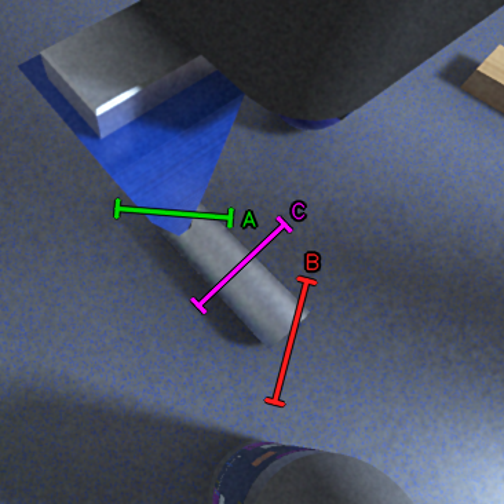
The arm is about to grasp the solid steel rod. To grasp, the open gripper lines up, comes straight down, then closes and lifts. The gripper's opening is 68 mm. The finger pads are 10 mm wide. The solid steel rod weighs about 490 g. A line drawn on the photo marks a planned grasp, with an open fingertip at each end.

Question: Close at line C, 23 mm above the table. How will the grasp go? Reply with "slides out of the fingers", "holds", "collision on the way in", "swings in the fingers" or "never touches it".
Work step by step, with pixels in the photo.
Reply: Open fingertips: [198, 305] and [284, 224]
Way in: clear.
The fingers overlap it by 6 mm from their tips.
They meet a corner or a slope.
That's too steep for friction to hold.
Answer: slides out of the fingers
